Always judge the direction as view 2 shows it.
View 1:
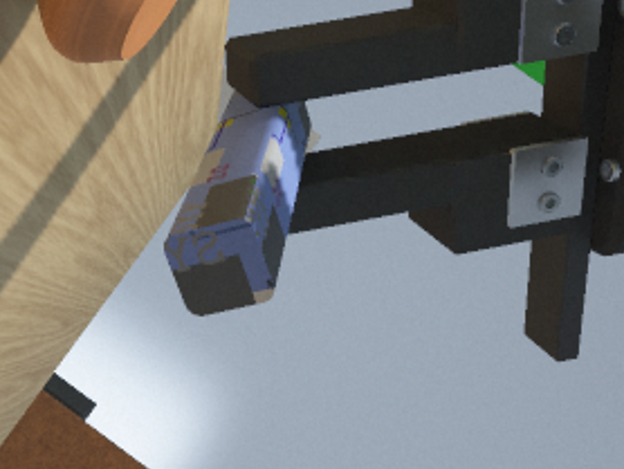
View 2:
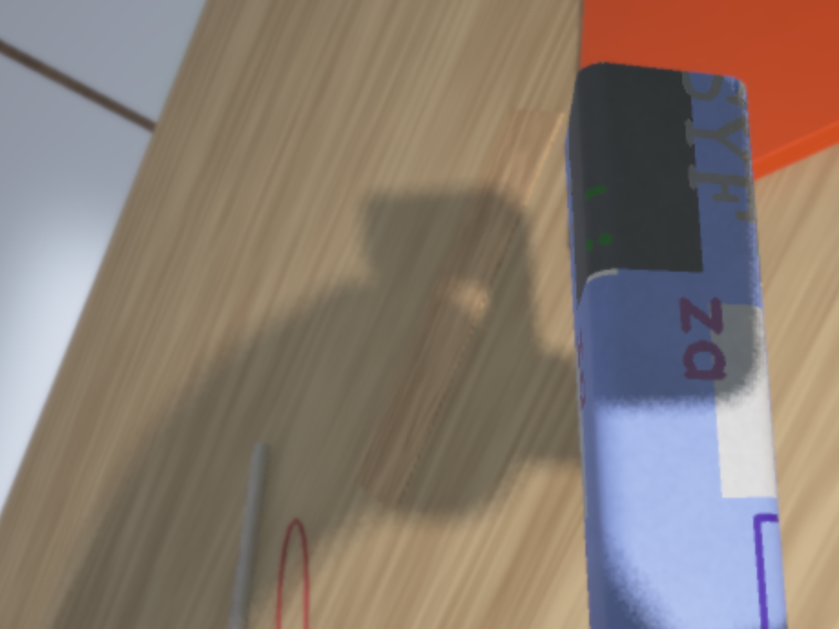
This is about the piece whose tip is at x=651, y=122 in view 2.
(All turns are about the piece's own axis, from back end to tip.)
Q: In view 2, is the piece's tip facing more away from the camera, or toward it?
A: Away
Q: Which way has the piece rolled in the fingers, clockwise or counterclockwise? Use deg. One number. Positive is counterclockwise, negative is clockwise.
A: -14.0
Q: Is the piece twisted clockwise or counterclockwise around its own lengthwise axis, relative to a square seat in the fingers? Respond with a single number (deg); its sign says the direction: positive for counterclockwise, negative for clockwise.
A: -14.0
